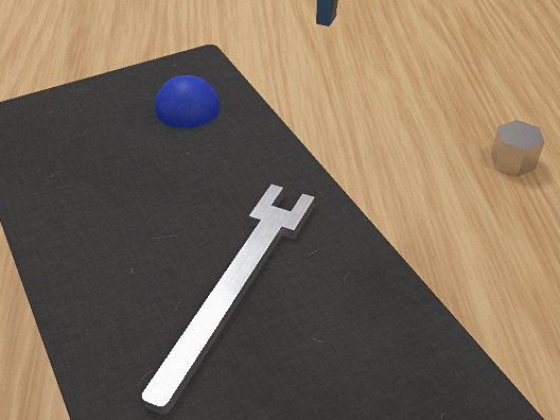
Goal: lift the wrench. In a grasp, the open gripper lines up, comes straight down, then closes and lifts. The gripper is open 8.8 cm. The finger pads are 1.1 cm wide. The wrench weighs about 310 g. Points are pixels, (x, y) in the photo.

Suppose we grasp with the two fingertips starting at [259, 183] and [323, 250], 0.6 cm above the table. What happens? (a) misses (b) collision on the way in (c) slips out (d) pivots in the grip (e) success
d
